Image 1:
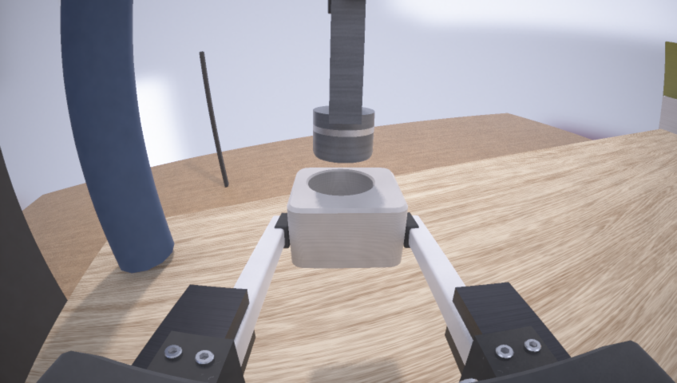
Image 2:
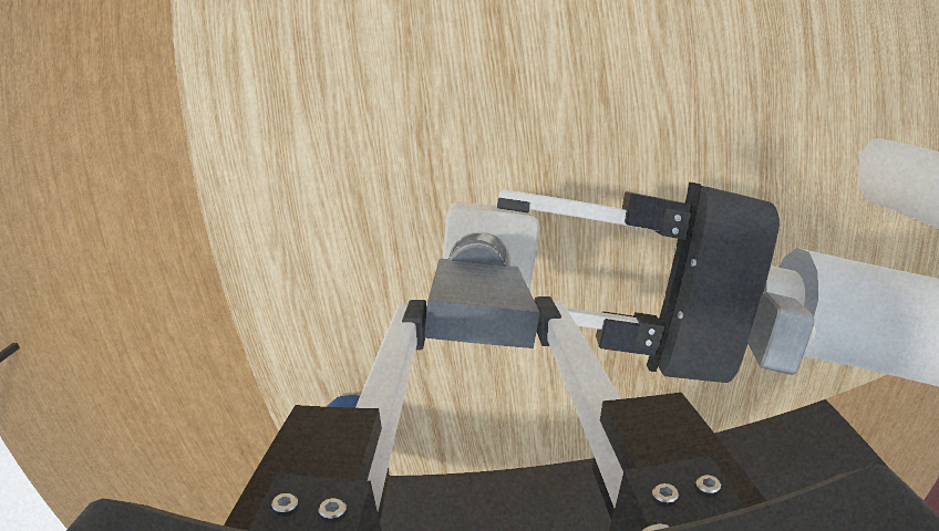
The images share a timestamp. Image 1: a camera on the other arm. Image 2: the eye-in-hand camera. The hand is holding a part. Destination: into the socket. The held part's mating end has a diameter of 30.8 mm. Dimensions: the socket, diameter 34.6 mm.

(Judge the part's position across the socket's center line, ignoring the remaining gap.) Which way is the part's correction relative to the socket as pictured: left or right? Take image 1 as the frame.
Left

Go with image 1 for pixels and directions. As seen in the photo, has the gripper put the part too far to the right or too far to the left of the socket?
It has put it too far to the right.

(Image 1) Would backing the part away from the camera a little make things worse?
Yes

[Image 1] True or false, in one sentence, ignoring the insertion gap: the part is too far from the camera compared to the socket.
True, it is too far from the camera.

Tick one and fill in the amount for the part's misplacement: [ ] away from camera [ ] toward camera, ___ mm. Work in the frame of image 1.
Away from camera, 2 mm
